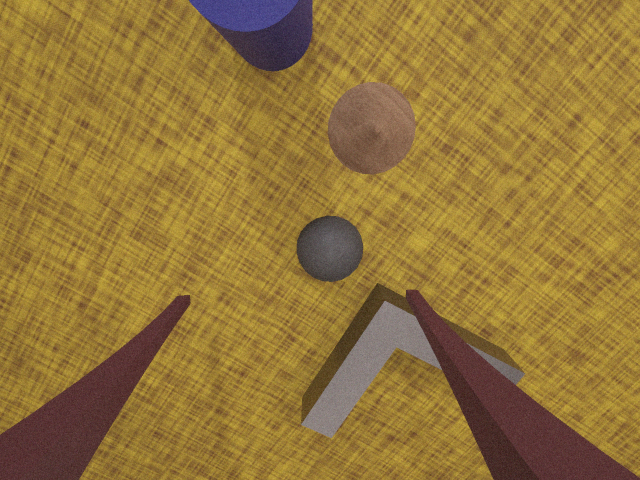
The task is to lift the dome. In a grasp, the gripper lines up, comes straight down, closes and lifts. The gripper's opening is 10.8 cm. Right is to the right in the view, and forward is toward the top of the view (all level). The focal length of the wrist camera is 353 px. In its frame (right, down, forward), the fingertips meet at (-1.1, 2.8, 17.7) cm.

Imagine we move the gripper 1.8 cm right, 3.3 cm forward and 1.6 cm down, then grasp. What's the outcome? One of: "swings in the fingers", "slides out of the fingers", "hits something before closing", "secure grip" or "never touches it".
never touches it

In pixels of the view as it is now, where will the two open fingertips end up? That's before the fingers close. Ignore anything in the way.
(229, 226) and (437, 221)

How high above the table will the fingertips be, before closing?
1.5 cm
